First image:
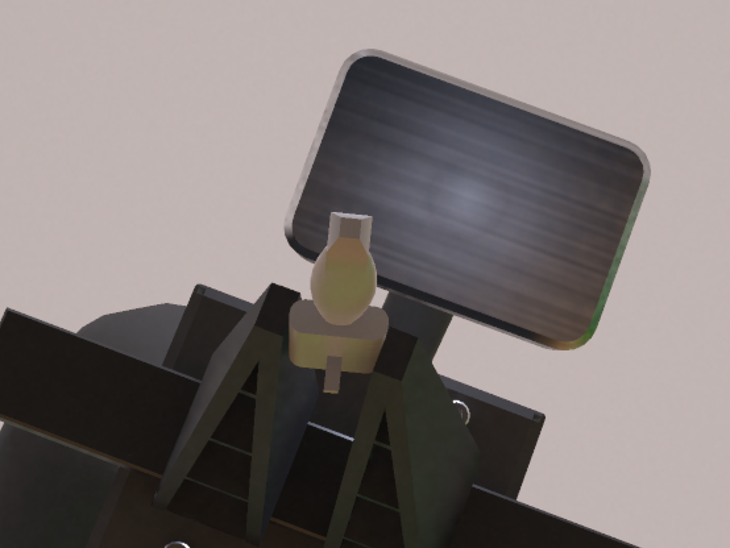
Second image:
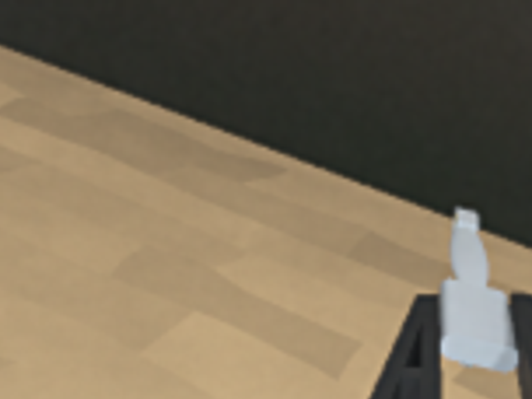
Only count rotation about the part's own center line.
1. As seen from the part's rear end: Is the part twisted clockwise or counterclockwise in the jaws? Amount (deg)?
15° clockwise
